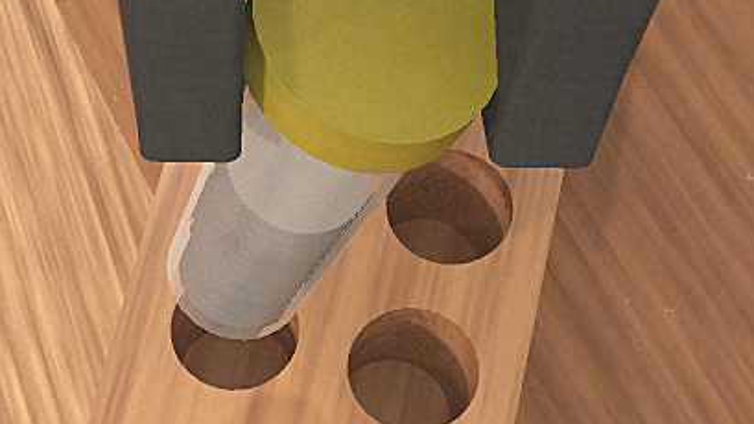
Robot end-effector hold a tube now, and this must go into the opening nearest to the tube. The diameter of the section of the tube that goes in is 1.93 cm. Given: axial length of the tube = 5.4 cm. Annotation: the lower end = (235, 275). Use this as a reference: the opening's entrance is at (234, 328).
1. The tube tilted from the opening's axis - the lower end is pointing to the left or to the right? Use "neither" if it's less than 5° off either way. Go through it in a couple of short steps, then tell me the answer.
Lower end at (235, 275)
50 mm back along its center line: (363, 53)
If it were straight, that would be at (231, 44)
The difference has a component of 133.3 px to the right
At about 11.11 px/mm, that's 133.3 / 11.11 = 12.0 mm
Its top leans asin(12.0 / 50) = 14° that way, so its lower end points to the left
=> left
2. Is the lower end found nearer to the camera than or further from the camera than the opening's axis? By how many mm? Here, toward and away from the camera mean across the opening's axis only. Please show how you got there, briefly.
Lower end at (235, 275), opening at (234, 328)
Gap along the axis ≈ 19.8 mm
Pushed straight in, it lands at (235, 328)
Its miss has a component of 0.1 px further from the camera
Scale that way ≈ 6.08 px/mm
Offset = 0.1 / 6.08 = 0.0 mm
=> 0.0 mm
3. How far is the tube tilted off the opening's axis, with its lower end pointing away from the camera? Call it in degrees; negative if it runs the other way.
0
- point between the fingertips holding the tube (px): (359, 95)
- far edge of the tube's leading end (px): (234, 217)
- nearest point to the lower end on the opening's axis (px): (234, 275)
